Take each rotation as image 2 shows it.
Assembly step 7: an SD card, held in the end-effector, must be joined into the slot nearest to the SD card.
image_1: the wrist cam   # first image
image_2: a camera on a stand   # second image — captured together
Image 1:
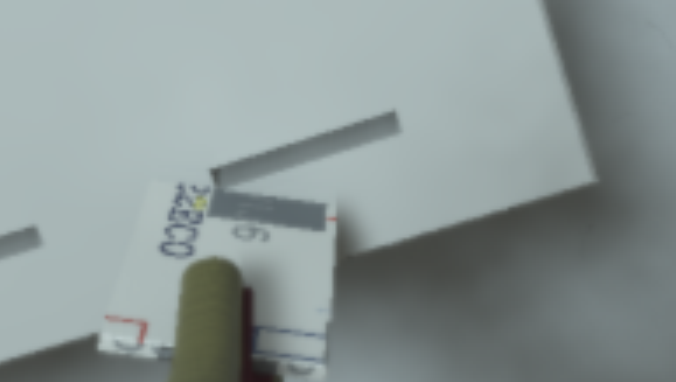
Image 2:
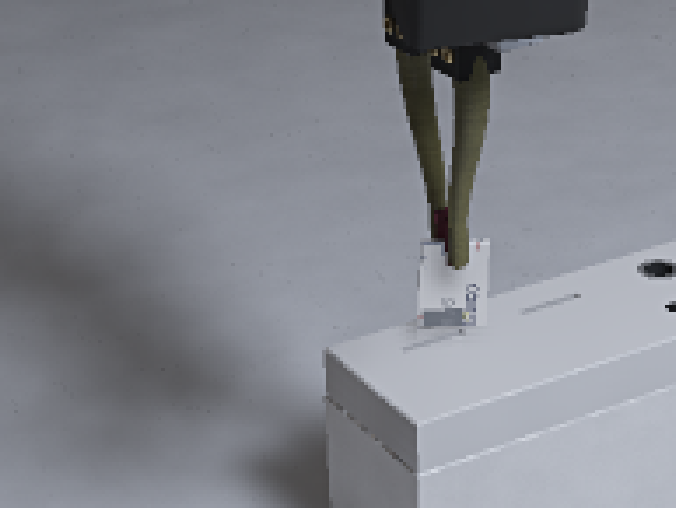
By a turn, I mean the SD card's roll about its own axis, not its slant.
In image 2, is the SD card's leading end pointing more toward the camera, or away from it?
away

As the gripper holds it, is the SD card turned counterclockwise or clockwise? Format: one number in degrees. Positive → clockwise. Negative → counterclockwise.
+26

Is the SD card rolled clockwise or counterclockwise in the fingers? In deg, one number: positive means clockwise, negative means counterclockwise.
+26

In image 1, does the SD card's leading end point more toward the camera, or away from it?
away
